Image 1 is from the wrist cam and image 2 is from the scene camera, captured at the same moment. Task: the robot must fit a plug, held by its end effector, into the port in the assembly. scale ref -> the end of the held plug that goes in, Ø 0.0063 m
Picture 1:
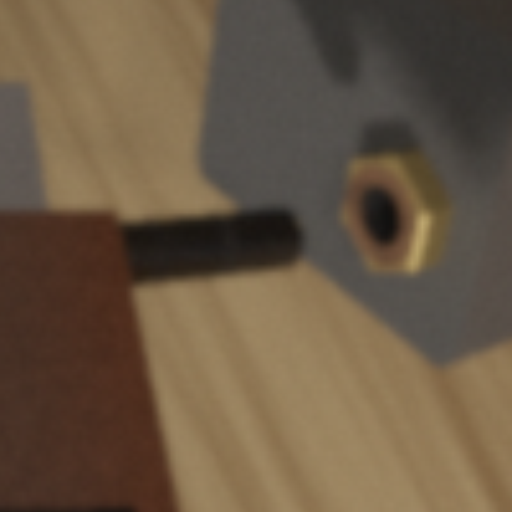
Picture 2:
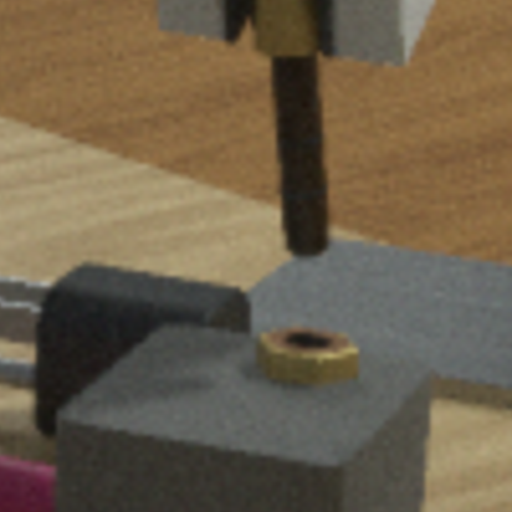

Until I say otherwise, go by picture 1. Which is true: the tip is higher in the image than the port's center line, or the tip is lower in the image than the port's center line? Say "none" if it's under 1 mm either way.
none

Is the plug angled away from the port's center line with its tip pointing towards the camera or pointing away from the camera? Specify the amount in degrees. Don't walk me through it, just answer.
Towards, 2°

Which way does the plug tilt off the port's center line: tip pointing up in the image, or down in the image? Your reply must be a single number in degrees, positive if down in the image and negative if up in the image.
9

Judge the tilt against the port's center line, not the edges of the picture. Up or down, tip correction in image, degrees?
Up 9°
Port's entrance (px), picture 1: (380, 215)
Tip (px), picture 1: (292, 237)
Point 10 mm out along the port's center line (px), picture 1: (309, 237)
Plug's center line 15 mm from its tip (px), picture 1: (165, 250)
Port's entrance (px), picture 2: (308, 340)
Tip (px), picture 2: (308, 252)
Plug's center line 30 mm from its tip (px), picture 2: (293, 44)
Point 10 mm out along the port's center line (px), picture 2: (313, 271)
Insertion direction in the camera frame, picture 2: [0.00, 0.96, 0.27]
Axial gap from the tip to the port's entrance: 12.5 mm
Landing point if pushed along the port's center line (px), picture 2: (302, 339)
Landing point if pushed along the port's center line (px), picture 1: (383, 209)
